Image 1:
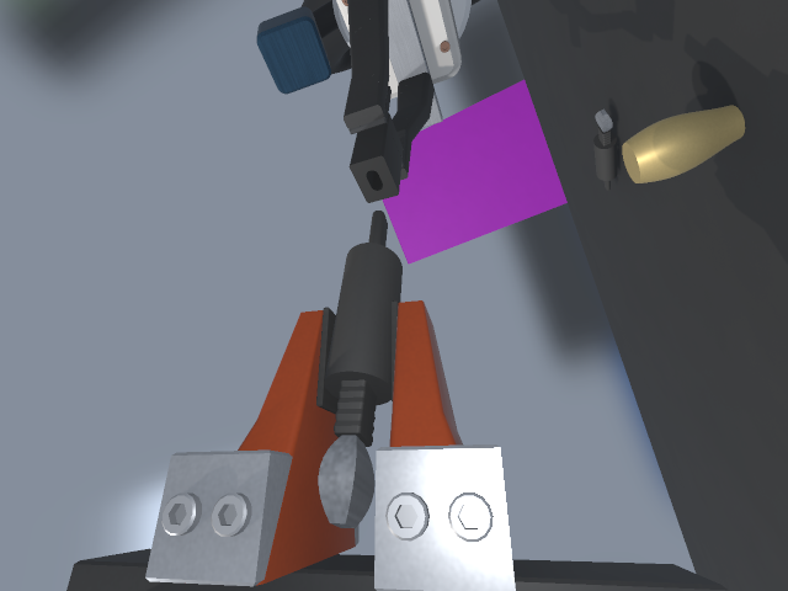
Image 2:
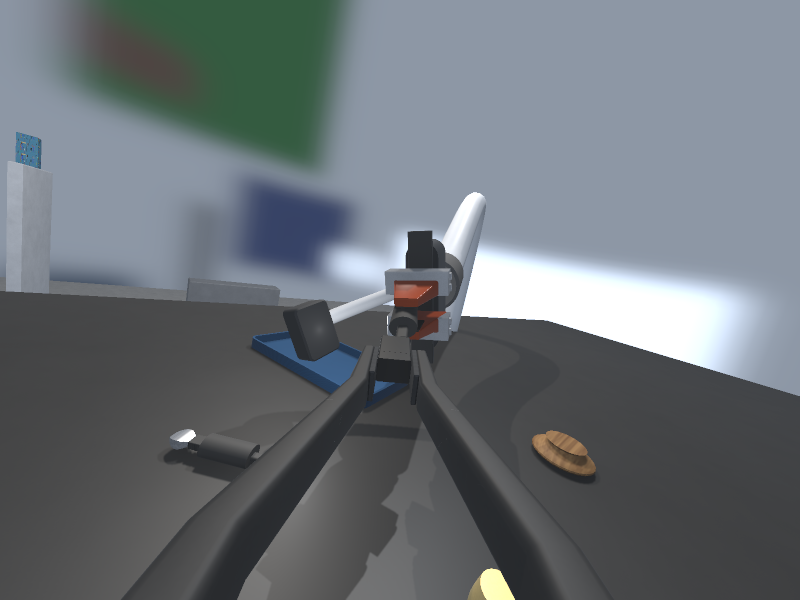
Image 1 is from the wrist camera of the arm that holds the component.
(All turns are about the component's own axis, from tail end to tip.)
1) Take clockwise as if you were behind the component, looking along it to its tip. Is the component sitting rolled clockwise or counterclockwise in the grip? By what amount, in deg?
0 degrees

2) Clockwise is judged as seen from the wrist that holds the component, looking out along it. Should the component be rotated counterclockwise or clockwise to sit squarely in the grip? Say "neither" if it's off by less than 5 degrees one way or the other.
neither
